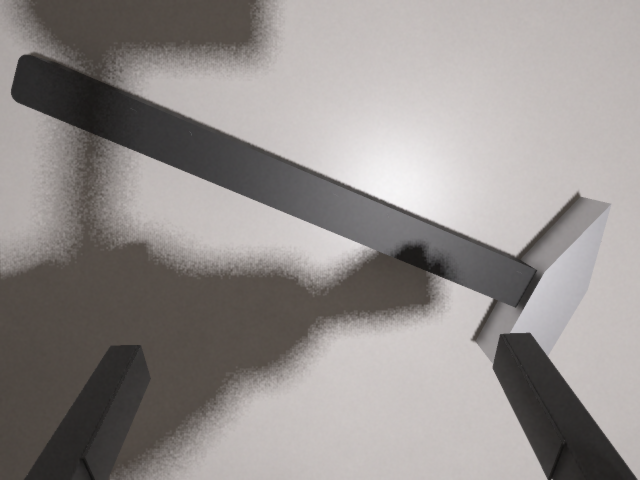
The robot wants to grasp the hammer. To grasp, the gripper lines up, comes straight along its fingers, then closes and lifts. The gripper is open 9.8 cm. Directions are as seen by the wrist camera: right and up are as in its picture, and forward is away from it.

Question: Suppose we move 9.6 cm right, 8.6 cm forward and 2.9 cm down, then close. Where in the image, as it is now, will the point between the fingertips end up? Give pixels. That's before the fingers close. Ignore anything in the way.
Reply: (522, 368)

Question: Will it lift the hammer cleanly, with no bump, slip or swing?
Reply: No

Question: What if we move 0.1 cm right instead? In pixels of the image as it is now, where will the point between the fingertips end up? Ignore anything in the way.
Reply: (326, 355)

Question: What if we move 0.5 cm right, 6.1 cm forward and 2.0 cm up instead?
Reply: (331, 271)
